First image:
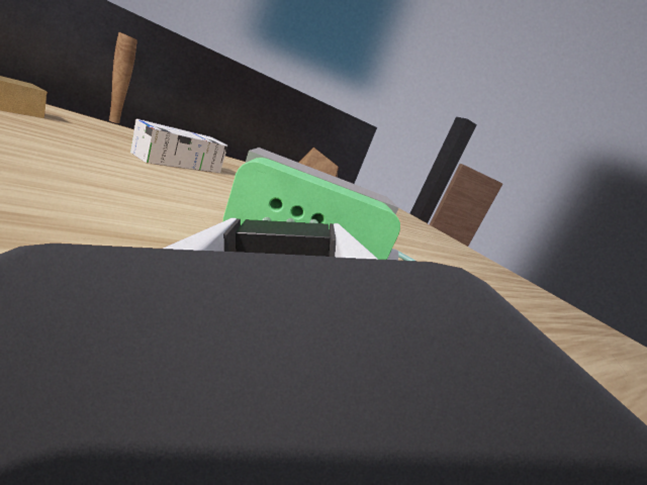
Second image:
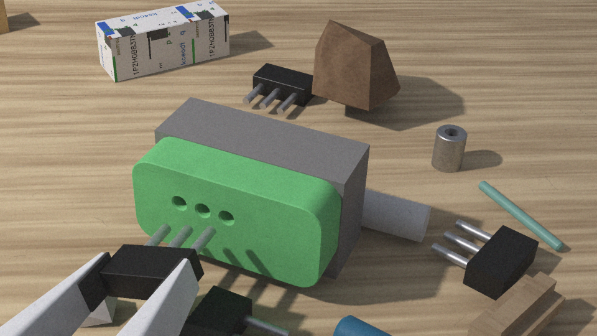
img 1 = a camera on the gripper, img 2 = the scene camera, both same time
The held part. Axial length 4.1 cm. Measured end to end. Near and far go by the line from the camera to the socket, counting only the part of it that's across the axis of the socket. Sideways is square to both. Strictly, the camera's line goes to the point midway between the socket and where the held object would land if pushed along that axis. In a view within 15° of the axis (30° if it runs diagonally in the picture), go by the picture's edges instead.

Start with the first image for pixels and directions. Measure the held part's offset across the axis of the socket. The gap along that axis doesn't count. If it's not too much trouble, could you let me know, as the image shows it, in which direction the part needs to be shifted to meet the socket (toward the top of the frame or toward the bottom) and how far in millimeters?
Toward the top of the frame, 3.0 mm

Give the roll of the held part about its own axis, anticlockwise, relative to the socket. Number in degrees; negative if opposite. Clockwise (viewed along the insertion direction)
17

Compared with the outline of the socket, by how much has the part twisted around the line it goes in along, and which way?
Anticlockwise, 17°.

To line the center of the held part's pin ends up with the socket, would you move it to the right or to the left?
Right

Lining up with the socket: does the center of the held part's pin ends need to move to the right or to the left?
Right
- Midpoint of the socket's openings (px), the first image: [297, 212]
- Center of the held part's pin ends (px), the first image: [290, 222]
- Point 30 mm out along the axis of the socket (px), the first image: [293, 228]
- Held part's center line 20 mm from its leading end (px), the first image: [287, 234]
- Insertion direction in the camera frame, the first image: [-0.02, -0.33, 0.94]
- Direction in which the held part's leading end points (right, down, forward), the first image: [-0.02, -0.33, 0.94]
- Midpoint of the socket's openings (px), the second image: [202, 210]
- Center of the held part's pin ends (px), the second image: [188, 229]
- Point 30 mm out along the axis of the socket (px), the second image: [167, 251]
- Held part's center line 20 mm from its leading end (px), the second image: [165, 256]
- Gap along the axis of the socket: 9.7 mm
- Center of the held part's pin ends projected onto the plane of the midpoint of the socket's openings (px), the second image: [199, 216]
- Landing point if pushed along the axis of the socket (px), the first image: [291, 217]
